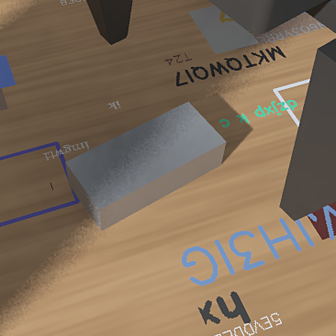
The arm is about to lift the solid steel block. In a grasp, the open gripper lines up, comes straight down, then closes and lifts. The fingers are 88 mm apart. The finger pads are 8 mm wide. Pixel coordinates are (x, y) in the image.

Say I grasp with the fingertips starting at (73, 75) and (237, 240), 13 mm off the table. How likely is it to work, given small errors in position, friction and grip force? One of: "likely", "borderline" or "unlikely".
borderline
